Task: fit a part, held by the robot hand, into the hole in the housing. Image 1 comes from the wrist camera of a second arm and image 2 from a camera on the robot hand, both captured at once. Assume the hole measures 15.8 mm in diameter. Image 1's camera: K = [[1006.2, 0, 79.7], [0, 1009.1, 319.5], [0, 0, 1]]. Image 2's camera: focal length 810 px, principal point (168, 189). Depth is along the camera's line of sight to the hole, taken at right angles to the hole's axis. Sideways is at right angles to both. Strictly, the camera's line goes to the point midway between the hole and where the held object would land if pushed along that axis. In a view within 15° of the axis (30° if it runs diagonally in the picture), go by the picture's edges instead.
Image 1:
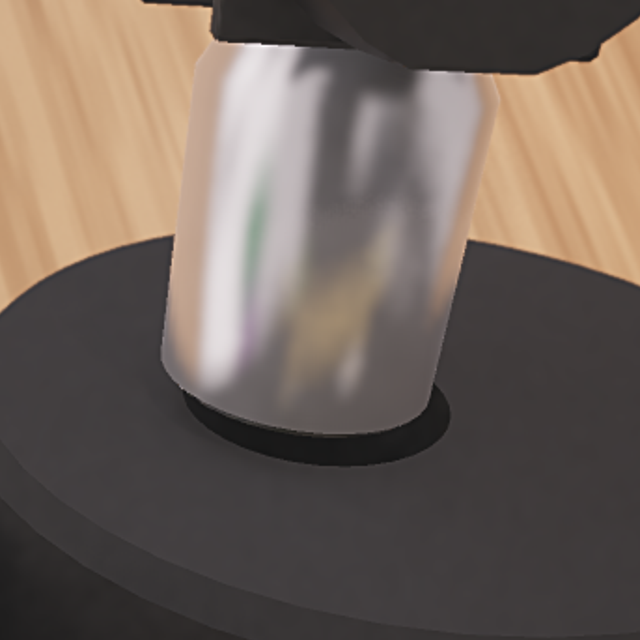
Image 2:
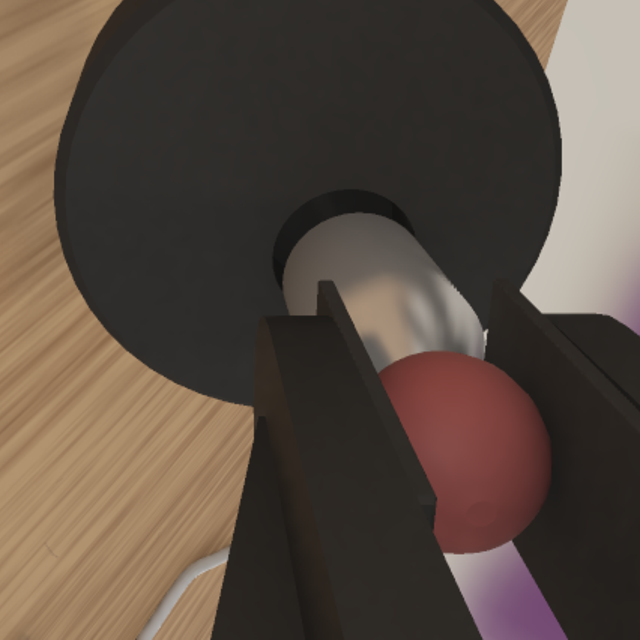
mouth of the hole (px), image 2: (344, 256)
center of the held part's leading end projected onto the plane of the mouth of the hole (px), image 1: (288, 403)
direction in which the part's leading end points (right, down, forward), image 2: [0.00, -0.30, 0.96]
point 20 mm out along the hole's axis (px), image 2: (394, 360)
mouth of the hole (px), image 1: (313, 394)

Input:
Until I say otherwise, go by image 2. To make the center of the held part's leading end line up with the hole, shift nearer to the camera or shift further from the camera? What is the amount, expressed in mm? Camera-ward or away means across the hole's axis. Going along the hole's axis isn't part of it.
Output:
nearer, 2 mm

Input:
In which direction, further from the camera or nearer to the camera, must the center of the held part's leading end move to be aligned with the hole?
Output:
nearer
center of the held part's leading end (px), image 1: (291, 375)
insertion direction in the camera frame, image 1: [0.00, 0.91, 0.42]
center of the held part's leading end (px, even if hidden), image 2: (353, 279)

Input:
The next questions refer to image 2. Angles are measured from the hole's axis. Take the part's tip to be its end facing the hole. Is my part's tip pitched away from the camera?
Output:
Yes.

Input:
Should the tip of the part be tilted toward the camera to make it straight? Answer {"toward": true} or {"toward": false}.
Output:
{"toward": true}
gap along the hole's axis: 2 mm
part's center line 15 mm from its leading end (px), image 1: (336, 121)
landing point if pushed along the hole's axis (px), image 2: (349, 271)
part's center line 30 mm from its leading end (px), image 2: (443, 444)
